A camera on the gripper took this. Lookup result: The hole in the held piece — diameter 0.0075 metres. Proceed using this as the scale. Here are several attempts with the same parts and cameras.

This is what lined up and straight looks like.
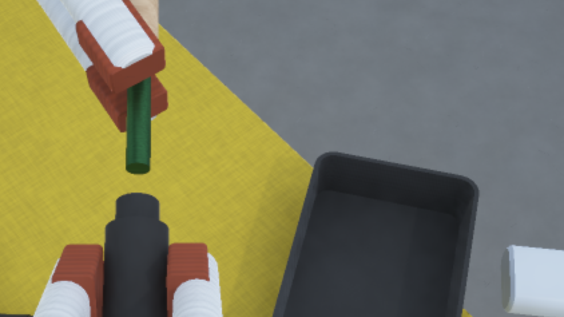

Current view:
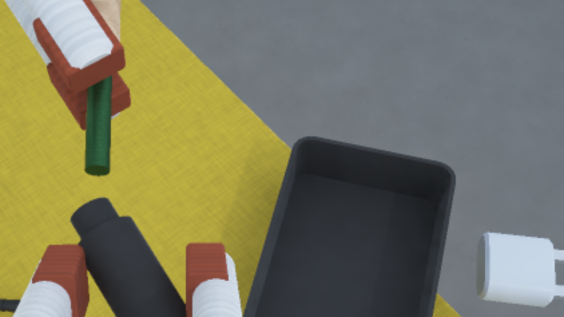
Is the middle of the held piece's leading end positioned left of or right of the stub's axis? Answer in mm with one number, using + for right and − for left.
-2
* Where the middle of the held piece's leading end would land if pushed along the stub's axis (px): (90, 170)
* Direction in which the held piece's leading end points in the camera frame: [-0.52, -0.83, 0.20]

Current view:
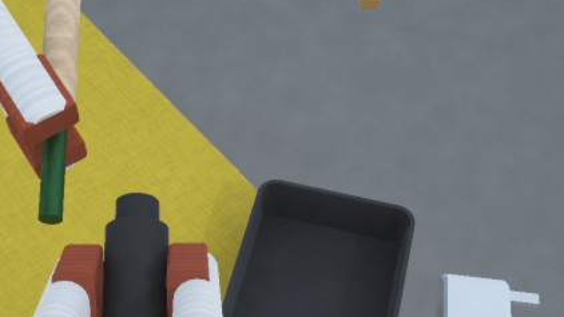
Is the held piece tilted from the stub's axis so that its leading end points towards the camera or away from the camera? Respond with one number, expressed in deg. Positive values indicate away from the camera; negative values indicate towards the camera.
0
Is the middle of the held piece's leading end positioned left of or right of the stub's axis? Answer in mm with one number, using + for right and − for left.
24
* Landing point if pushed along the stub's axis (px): (137, 201)
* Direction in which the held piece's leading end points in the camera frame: [-0.02, -0.94, 0.34]
